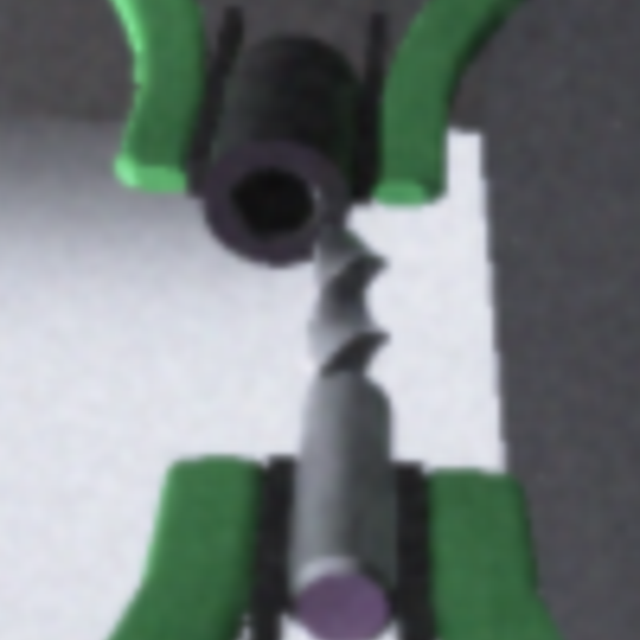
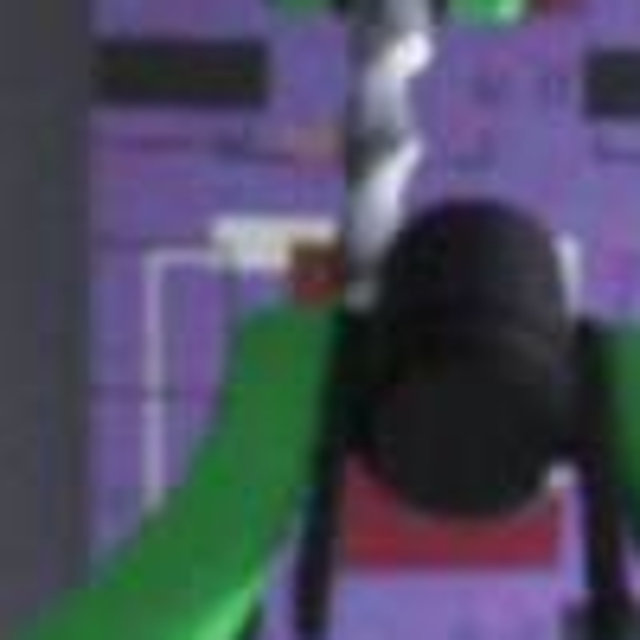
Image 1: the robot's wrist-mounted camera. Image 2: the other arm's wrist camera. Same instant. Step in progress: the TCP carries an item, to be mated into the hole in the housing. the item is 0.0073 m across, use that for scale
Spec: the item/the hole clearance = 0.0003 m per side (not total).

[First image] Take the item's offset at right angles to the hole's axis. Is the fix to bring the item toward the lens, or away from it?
Toward the lens, 2.4 mm.

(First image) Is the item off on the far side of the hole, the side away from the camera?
Yes

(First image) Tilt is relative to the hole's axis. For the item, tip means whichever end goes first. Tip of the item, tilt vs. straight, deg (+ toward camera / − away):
-14°

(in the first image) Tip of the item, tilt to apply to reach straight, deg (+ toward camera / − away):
14°

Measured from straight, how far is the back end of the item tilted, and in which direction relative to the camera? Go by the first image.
14°, toward the camera

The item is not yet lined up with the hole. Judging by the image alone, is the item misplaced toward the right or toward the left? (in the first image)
Toward the right
